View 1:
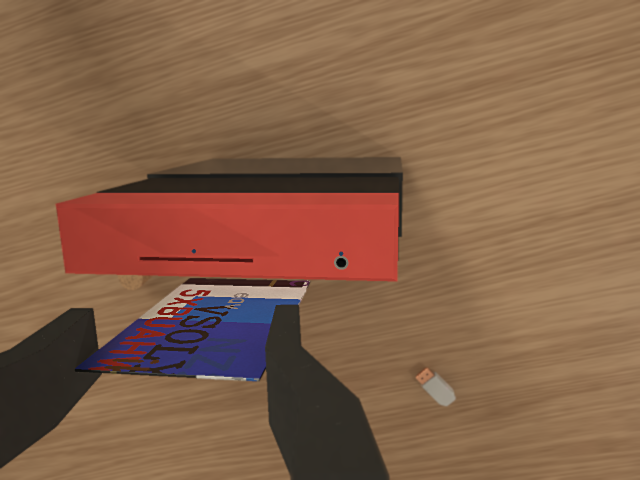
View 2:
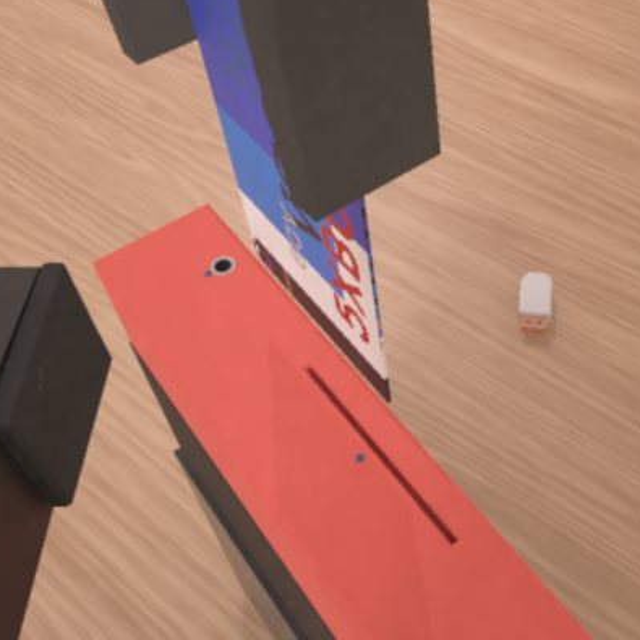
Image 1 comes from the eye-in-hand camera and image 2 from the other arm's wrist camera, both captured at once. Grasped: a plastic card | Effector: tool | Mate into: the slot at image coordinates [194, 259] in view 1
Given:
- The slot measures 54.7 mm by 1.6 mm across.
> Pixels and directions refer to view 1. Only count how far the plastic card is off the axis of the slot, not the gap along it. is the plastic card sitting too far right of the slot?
yes
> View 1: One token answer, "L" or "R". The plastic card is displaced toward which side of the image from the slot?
R
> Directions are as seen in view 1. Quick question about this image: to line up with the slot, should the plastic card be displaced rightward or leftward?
It should be displaced leftward.
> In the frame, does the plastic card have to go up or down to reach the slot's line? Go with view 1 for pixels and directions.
It has to go up in the frame.
